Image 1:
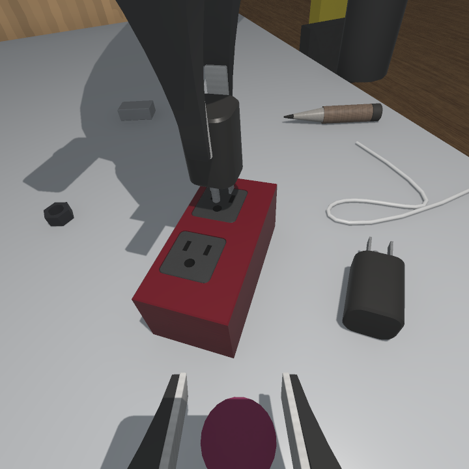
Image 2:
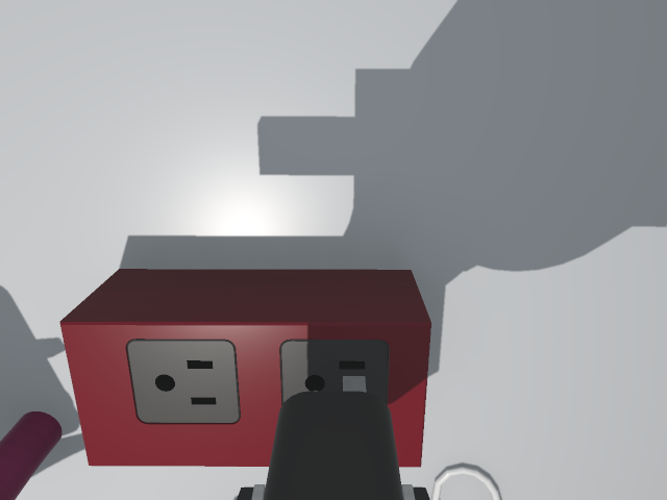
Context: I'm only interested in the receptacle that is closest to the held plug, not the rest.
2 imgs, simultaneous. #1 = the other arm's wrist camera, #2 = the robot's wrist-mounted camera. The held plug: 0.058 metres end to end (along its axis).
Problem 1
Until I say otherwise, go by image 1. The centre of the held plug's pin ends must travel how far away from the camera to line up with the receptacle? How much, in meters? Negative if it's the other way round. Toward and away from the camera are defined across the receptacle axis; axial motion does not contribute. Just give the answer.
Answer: 0.000

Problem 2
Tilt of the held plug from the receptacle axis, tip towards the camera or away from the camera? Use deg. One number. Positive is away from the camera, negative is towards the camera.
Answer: 0

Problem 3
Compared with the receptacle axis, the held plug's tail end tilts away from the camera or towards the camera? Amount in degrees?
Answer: 0 degrees

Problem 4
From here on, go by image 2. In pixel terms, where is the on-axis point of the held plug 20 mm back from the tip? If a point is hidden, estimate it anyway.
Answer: (334, 444)

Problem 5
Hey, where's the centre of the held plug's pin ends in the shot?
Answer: (335, 396)

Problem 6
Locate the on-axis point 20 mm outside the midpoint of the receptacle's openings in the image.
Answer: (334, 427)

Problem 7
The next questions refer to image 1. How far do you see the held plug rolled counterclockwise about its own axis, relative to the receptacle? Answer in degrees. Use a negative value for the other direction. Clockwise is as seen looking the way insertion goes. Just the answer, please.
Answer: 0

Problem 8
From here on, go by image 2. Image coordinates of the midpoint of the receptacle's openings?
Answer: (334, 383)

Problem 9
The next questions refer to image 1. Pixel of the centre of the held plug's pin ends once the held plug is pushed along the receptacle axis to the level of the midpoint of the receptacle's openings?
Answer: (220, 202)

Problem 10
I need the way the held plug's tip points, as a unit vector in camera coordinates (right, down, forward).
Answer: [0.07, 0.67, 0.74]

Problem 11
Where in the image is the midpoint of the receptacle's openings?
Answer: (220, 202)

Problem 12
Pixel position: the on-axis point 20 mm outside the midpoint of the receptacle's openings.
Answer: (217, 177)

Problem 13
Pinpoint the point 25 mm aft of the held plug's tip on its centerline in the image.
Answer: (215, 161)

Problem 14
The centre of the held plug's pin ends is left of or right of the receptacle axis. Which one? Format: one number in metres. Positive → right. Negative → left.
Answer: 0.000

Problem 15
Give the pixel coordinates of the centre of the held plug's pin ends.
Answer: (219, 194)

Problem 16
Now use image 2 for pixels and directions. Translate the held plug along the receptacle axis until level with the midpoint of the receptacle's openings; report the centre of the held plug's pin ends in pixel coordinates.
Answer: (335, 383)

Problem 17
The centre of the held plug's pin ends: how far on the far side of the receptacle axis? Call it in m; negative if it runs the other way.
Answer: 0.000
